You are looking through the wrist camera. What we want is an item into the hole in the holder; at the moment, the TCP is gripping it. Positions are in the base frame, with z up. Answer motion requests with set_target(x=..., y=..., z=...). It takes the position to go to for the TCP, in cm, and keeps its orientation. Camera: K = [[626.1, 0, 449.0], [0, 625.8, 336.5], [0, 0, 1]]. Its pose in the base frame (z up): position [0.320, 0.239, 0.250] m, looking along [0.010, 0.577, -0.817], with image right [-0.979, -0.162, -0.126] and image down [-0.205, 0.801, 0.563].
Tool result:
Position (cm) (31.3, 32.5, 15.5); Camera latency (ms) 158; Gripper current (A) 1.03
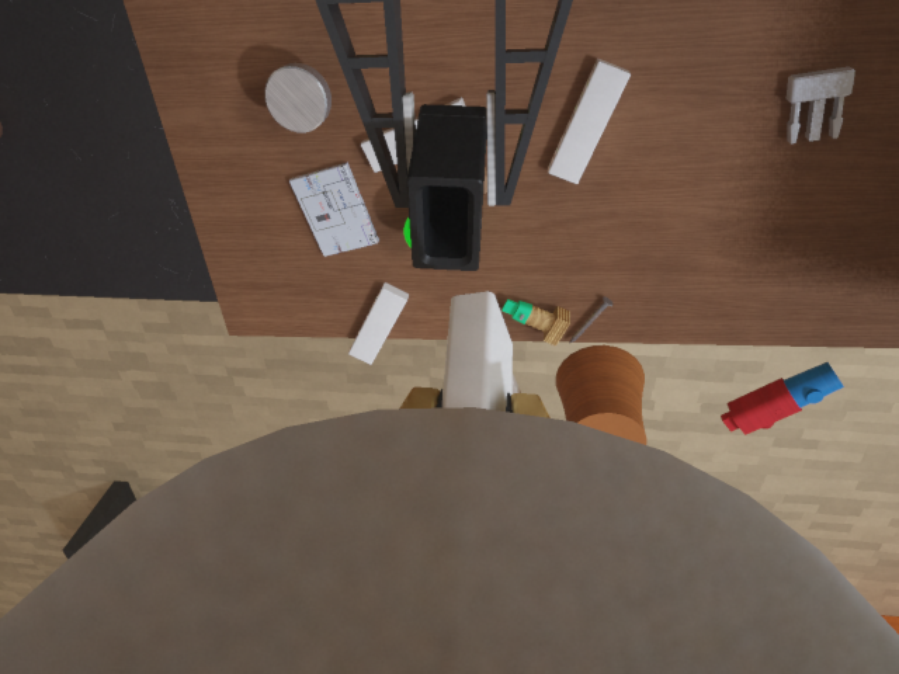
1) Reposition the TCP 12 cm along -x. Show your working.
Now at (31.3, 32.5, 15.5)
Move by (-12.0, 0.0, 0.0)
x: 31.3 - 12.0 = 19.3
y: 32.5 + 0.0 = 32.5
z: 15.5 + 0.0 = 15.5
So: set_target(x=19.3, y=32.5, z=15.5)
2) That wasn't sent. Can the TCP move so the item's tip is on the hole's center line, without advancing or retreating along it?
set_target(x=32.4, y=31.8, z=15.8)
